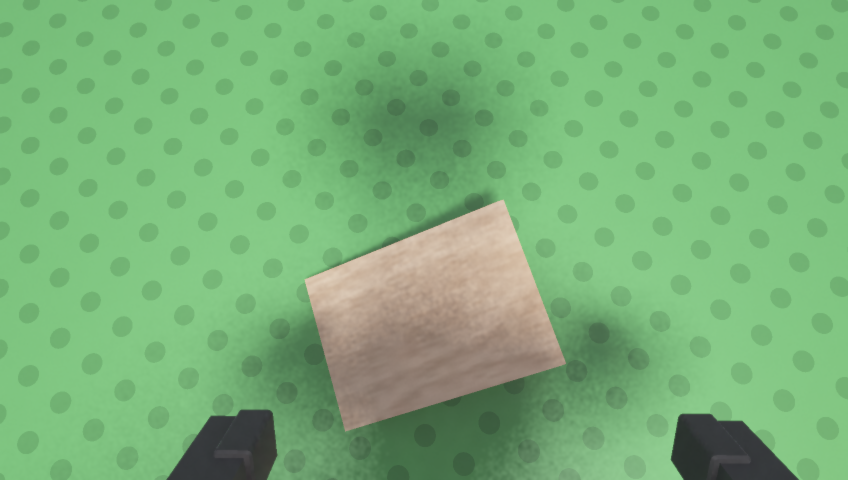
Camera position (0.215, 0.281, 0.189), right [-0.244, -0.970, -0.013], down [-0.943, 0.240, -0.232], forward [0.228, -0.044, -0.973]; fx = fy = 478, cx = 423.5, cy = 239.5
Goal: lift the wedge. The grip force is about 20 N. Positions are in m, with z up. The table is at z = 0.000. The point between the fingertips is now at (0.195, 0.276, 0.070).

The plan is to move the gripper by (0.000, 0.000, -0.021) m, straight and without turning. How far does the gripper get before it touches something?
All the way
